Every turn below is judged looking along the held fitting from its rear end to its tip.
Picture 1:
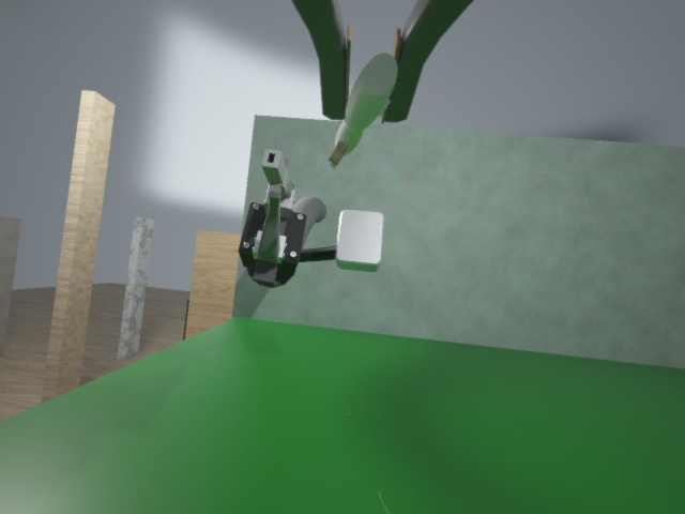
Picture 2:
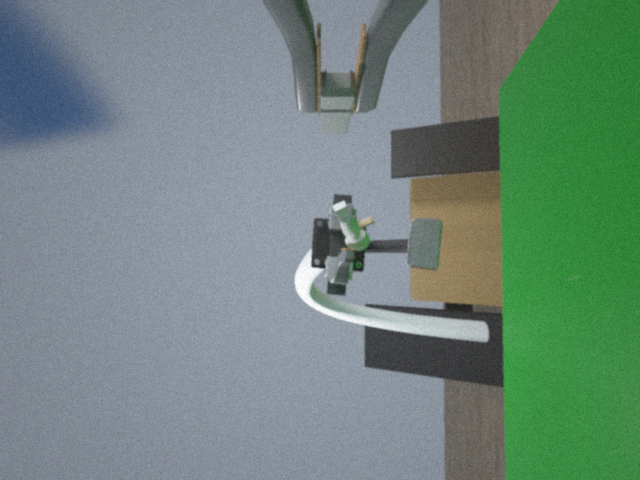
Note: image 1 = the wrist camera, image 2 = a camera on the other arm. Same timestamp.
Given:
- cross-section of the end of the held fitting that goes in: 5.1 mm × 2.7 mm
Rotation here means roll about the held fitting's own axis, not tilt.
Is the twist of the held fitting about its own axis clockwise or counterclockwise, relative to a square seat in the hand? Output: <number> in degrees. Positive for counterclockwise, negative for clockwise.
-28
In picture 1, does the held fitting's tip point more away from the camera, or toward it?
away
